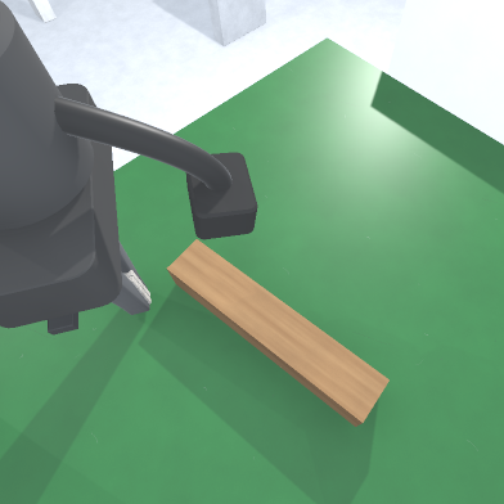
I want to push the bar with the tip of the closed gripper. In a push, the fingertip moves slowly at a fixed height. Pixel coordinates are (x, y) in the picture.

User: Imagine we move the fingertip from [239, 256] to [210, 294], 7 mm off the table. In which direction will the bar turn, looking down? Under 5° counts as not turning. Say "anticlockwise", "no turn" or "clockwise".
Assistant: anticlockwise
